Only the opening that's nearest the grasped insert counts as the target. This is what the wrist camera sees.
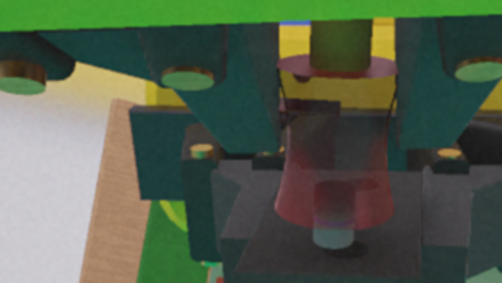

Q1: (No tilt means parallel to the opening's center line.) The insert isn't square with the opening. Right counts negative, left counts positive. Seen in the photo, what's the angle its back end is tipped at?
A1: -3°
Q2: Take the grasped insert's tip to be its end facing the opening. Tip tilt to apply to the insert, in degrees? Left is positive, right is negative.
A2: -3°
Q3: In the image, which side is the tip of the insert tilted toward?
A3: Left
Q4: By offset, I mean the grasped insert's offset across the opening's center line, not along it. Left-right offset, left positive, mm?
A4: 1.9 mm
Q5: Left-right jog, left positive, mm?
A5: -1.9 mm
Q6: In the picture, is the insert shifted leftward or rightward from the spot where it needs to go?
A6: It's shifted leftward.
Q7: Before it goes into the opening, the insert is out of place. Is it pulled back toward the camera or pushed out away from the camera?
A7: Pushed out
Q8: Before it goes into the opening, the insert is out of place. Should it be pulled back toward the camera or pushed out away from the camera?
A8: Pulled back
